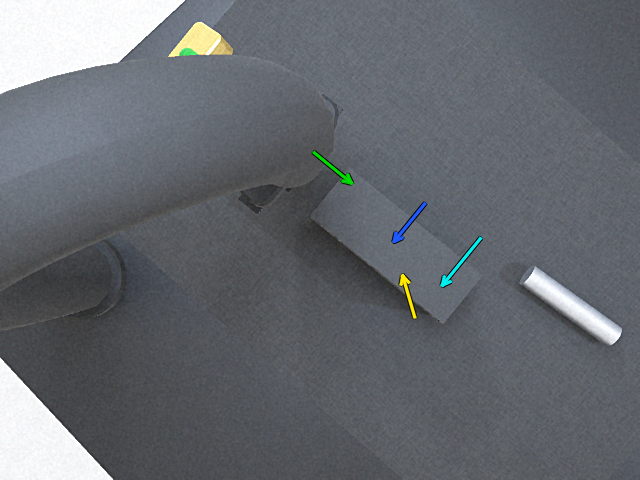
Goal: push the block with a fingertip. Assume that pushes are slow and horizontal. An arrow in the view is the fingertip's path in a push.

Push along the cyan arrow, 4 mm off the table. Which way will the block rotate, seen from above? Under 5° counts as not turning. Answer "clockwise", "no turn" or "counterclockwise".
clockwise
